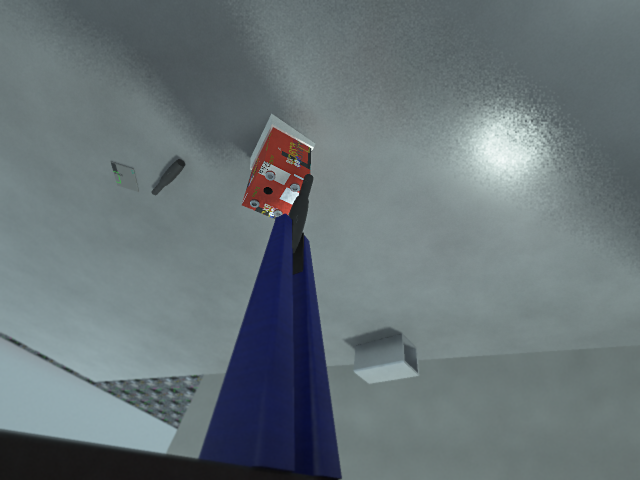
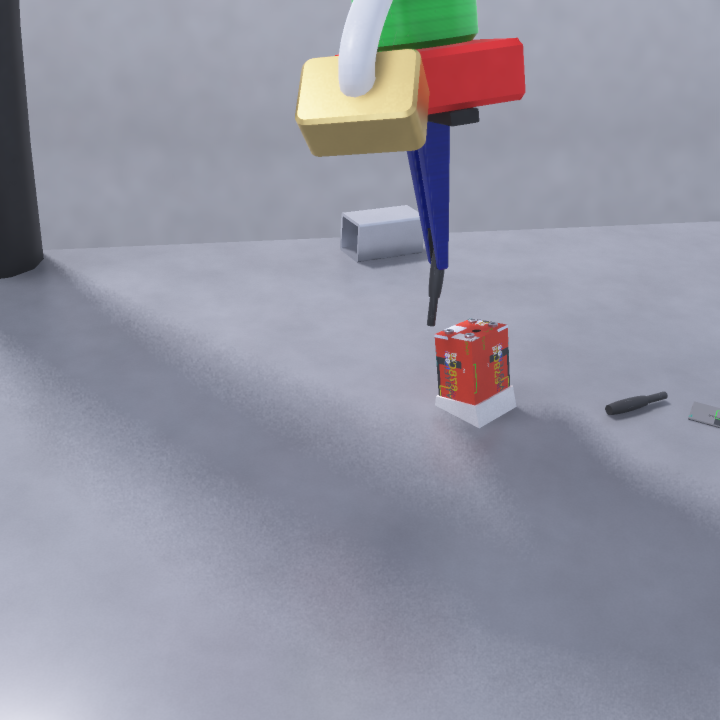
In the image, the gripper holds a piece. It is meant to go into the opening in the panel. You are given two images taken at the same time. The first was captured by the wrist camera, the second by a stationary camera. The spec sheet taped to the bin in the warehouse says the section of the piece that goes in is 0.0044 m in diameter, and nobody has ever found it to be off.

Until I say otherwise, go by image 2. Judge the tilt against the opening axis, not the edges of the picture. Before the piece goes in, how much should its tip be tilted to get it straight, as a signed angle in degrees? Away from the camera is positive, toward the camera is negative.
+3.2°
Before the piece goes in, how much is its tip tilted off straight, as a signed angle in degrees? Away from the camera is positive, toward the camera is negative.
-3.2°
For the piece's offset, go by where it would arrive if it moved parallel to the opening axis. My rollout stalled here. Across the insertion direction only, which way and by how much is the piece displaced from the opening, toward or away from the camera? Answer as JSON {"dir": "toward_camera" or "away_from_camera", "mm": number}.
{"dir": "toward_camera", "mm": 10}
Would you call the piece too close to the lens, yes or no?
Yes
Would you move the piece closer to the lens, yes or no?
No
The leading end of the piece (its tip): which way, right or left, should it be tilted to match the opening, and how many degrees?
Right, 10.3°
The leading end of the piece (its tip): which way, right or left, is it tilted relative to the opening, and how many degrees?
Left, 10.3°
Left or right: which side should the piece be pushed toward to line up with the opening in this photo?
right
